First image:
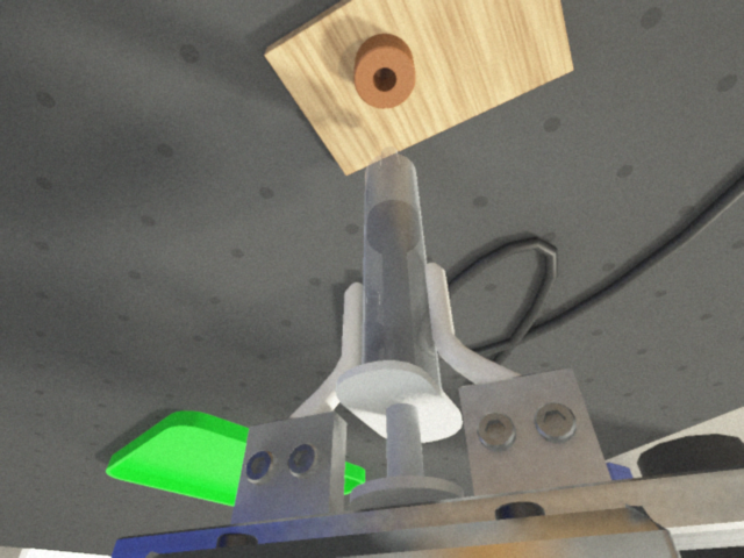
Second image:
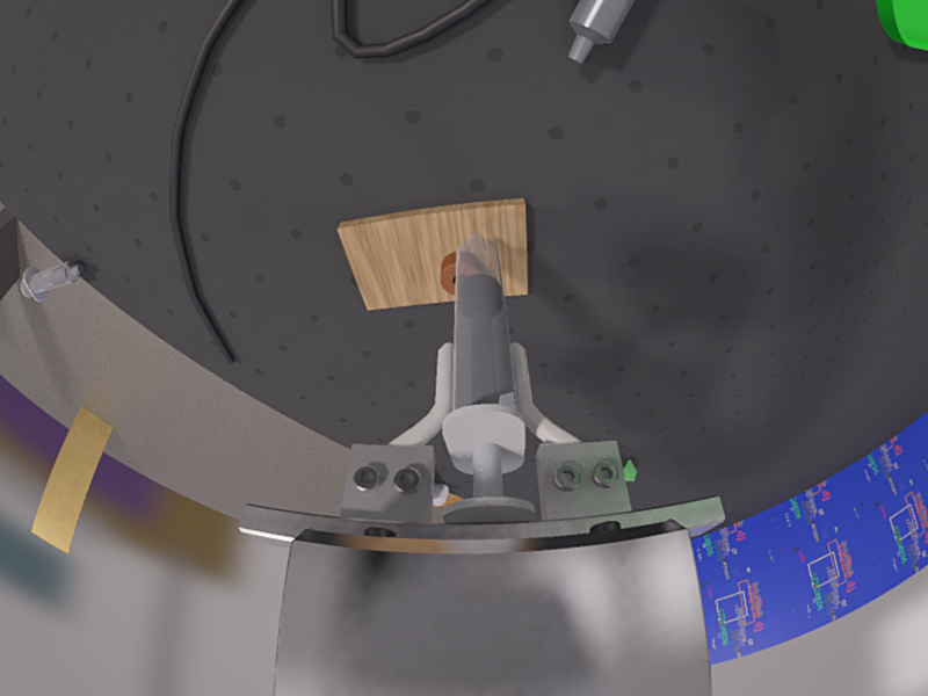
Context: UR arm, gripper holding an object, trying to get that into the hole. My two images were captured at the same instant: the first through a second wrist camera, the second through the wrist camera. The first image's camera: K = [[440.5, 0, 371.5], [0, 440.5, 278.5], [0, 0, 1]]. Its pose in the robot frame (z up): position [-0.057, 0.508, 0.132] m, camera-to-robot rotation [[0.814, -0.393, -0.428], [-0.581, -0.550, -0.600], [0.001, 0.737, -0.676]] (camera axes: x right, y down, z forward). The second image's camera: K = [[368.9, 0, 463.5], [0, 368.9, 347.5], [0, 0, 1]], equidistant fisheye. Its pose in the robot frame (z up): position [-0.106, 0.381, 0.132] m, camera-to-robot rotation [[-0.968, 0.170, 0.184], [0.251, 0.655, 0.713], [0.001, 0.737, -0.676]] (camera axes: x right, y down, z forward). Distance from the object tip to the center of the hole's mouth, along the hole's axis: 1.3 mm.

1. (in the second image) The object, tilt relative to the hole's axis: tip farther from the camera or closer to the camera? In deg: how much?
0 deg

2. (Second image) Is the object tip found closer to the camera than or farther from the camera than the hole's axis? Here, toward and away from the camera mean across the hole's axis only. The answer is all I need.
Closer

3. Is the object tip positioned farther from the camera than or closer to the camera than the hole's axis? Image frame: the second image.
Closer
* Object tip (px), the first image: (389, 153)
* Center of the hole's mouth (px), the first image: (384, 79)
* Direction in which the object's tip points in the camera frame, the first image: [0.00, -0.74, 0.68]
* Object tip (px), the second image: (476, 238)
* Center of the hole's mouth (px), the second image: (460, 280)
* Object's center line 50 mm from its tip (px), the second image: (481, 338)
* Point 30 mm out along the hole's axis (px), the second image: (460, 334)
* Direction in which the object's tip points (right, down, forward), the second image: [0.00, -0.74, 0.68]
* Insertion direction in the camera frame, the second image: [0.00, -0.74, 0.68]
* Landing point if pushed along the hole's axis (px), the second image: (476, 236)
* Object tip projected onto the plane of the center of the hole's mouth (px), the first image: (389, 151)
